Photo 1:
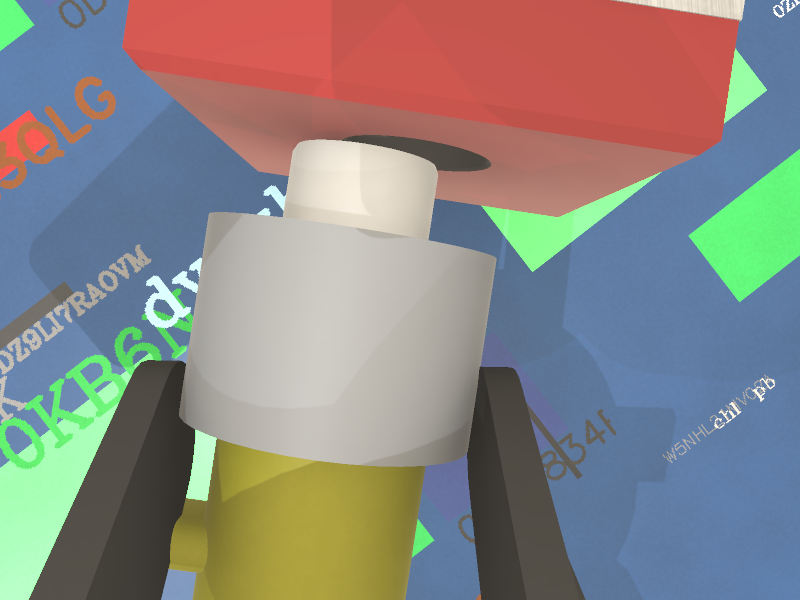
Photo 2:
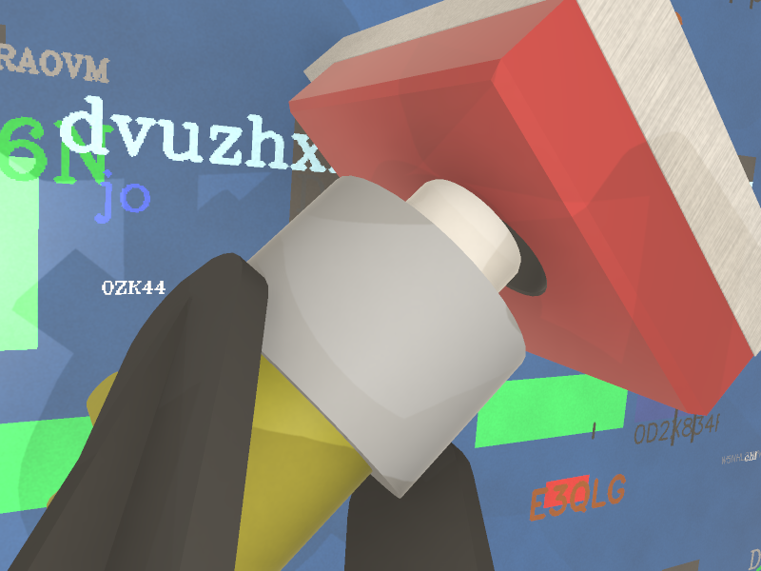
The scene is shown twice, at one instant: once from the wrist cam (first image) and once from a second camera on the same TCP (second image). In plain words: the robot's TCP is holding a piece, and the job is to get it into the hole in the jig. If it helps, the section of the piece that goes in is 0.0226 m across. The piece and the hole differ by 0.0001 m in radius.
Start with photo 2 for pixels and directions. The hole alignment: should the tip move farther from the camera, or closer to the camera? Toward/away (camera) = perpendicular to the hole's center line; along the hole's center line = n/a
Farther
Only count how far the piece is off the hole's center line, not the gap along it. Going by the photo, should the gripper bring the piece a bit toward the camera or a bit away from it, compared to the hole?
A bit away from the camera, 5.1 mm.
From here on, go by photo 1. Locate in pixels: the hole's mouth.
[416, 154]
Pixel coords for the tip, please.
[366, 157]
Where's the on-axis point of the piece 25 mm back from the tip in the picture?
[342, 317]
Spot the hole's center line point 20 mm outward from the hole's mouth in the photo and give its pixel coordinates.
[397, 280]
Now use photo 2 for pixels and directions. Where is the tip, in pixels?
[472, 226]
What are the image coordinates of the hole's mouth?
[494, 249]
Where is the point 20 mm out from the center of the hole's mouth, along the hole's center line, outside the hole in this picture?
[420, 325]
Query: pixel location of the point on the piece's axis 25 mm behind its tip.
[373, 325]
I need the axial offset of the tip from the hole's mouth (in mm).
1.9
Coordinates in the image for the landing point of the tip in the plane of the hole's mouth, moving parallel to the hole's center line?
[479, 219]
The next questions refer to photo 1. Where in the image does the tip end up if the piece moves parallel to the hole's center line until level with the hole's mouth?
[368, 145]
